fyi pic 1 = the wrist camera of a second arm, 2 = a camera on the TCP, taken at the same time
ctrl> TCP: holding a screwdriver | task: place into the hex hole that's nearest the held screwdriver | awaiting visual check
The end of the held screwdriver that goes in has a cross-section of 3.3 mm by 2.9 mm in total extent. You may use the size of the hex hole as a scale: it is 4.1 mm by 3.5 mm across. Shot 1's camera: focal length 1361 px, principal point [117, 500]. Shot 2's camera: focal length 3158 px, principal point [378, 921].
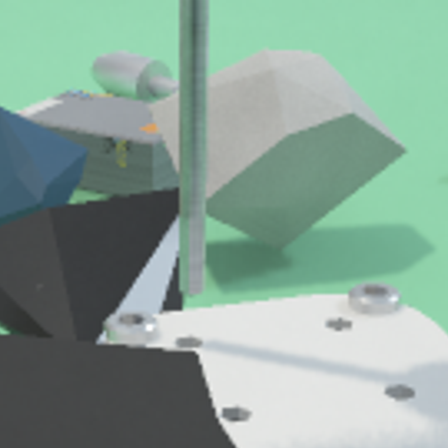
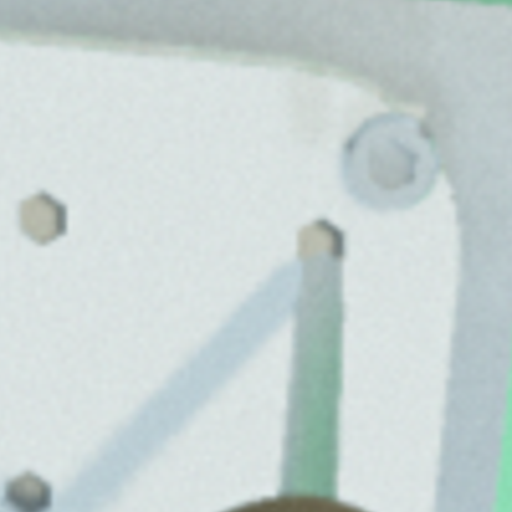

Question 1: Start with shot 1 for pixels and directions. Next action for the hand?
It's lined up and straight, so push it straight in.
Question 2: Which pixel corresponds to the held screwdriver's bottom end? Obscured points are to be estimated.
[191, 291]
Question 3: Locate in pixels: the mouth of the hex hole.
[188, 342]
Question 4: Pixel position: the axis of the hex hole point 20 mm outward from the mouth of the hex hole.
[189, 191]
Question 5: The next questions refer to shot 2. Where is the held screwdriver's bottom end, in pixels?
[322, 273]
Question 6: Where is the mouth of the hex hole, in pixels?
[321, 245]
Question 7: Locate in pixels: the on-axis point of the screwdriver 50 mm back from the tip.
[309, 476]
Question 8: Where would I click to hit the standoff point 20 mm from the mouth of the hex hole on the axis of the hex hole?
[316, 310]
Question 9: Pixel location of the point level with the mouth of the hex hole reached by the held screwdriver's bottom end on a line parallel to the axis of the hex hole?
[323, 251]
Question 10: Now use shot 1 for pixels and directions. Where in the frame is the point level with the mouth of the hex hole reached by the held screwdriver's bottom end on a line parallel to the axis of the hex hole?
[191, 341]
